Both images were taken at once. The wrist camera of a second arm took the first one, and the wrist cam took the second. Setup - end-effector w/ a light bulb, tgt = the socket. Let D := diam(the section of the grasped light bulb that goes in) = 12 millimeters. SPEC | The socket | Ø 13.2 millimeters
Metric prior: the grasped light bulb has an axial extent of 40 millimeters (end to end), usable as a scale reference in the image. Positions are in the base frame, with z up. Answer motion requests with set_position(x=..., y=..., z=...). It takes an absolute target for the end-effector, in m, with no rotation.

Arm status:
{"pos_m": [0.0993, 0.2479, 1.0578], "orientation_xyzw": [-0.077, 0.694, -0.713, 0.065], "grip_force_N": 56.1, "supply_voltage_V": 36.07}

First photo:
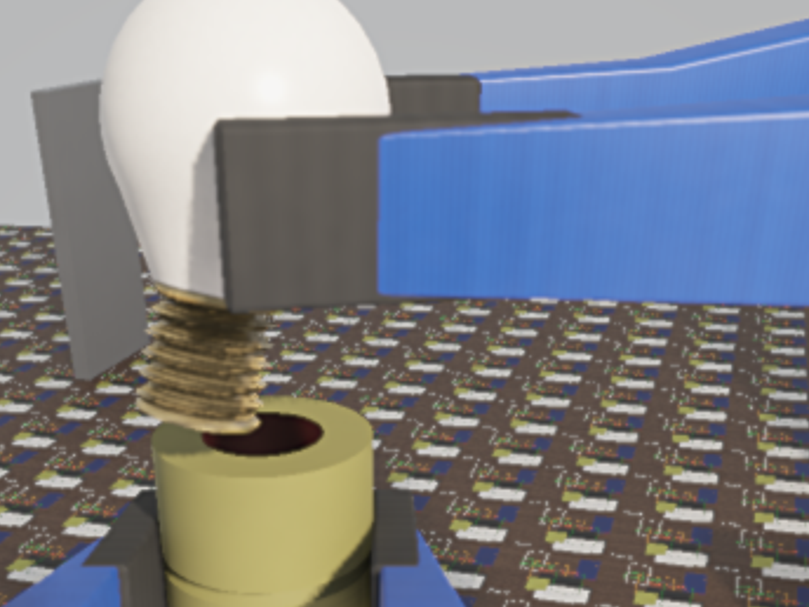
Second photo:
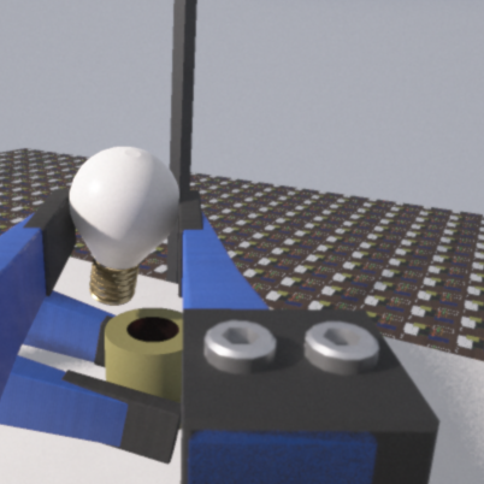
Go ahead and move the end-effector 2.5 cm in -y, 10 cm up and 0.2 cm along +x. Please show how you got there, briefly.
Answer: Now at [0.0993, 0.2479, 1.0578]
Move by [0.0020, -0.0250, 0.1000]
x: 0.0993 + 0.0020 = 0.1013
y: 0.2479 - 0.0250 = 0.2229
z: 1.0578 + 0.1000 = 1.1578
So: set_position(x=0.1013, y=0.2229, z=1.1578)
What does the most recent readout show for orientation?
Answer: [-0.077, 0.694, -0.713, 0.065]
